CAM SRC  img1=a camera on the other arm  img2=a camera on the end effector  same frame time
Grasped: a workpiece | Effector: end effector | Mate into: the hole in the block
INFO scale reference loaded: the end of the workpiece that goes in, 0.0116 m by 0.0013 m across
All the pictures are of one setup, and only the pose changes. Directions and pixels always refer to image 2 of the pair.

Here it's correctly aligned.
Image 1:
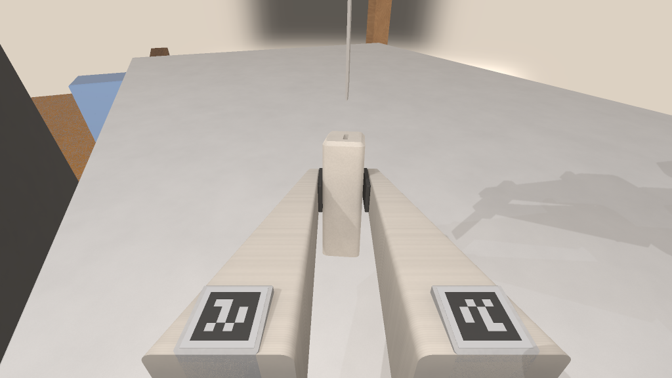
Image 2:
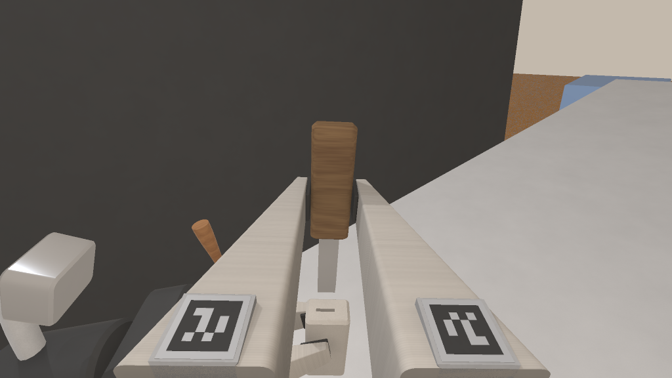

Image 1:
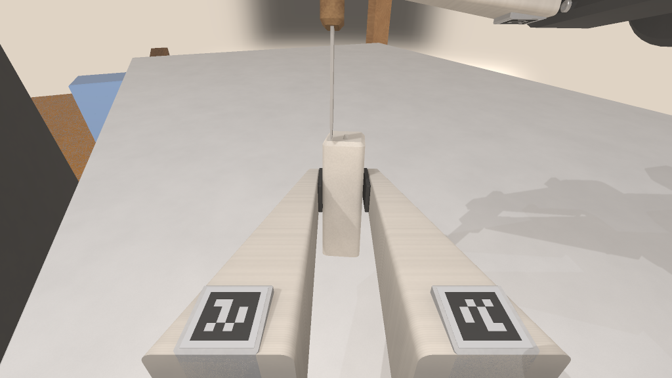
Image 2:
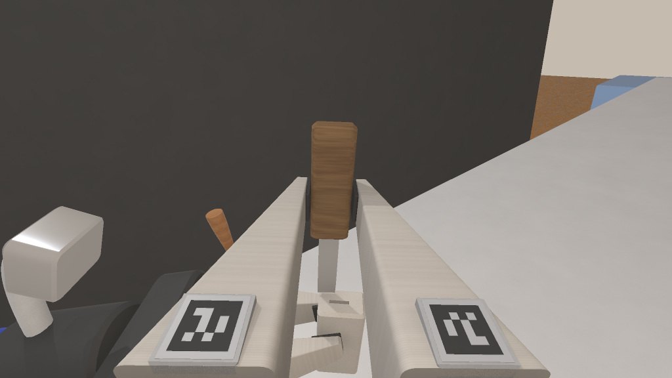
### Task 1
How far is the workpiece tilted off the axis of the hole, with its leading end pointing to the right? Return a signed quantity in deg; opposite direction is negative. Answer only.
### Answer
0

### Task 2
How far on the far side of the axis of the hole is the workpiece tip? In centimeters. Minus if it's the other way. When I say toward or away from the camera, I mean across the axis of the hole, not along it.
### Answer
0.64

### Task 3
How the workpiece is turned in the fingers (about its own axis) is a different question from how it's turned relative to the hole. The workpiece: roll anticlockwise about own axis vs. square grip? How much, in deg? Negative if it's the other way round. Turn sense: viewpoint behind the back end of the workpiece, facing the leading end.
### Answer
0

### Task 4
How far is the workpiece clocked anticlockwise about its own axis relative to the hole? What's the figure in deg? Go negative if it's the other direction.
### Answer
3
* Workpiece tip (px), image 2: [326, 291]
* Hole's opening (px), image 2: [339, 302]

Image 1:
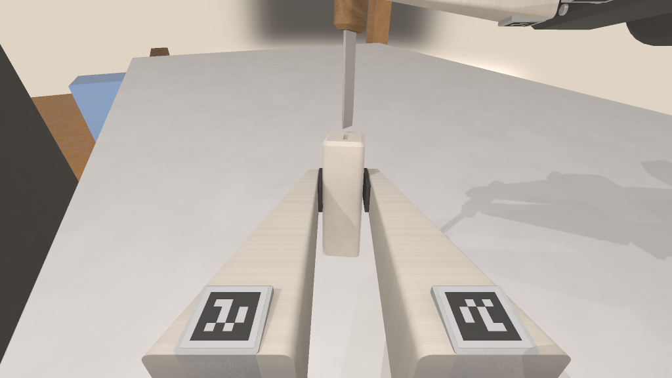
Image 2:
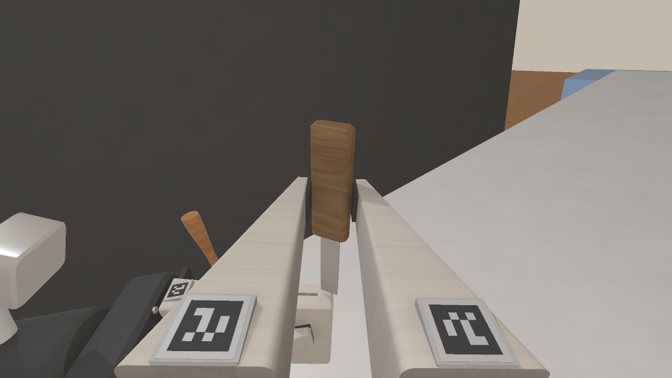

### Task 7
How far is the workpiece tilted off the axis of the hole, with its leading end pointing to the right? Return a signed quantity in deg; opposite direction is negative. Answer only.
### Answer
1

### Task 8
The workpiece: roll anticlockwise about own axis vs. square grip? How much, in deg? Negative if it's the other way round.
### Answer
-23

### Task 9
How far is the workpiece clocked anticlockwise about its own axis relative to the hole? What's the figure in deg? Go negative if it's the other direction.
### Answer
-23
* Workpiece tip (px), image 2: [329, 292]
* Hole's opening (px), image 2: [307, 294]

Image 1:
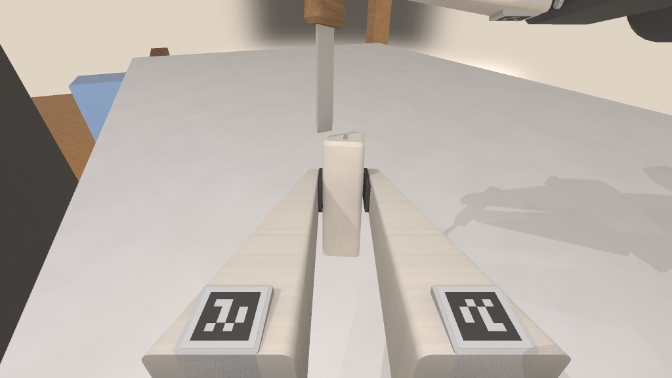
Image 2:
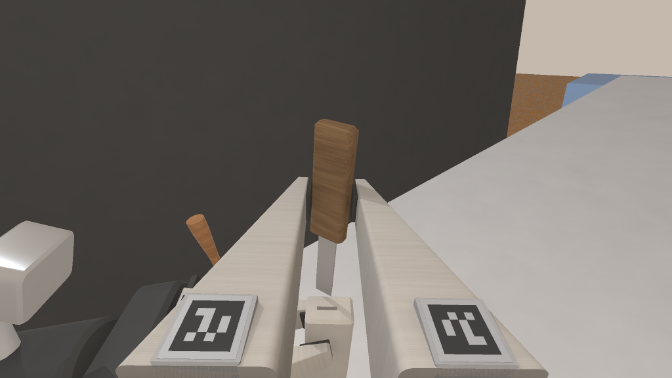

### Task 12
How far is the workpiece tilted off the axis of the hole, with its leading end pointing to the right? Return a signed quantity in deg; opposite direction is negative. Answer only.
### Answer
-1

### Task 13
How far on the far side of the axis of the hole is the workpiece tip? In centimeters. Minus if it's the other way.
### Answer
1.03

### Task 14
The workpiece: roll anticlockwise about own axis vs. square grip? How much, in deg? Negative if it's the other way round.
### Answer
-32

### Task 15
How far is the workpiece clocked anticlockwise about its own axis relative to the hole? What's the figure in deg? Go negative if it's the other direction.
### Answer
-32
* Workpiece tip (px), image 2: [323, 291]
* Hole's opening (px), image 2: [327, 308]

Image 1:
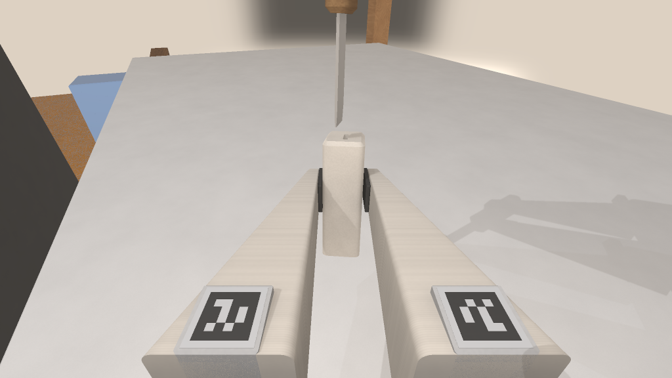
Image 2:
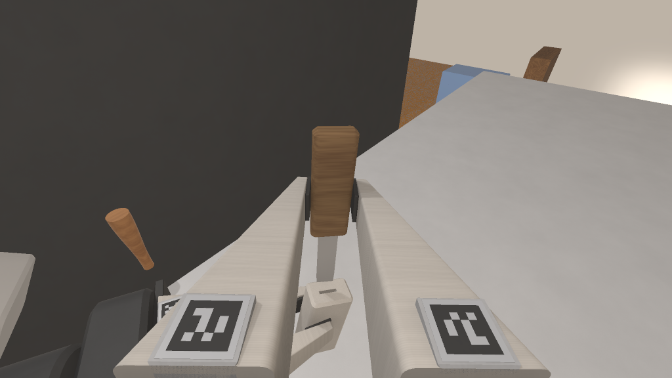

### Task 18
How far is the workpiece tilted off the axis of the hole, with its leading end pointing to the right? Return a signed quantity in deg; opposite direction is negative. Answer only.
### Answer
7

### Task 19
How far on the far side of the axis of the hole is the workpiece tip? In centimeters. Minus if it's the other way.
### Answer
0.18

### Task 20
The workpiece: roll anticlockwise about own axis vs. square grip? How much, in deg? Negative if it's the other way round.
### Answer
8

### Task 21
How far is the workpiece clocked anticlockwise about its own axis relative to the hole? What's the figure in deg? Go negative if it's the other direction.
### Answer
-10
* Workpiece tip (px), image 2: [324, 281]
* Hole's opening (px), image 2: [327, 291]
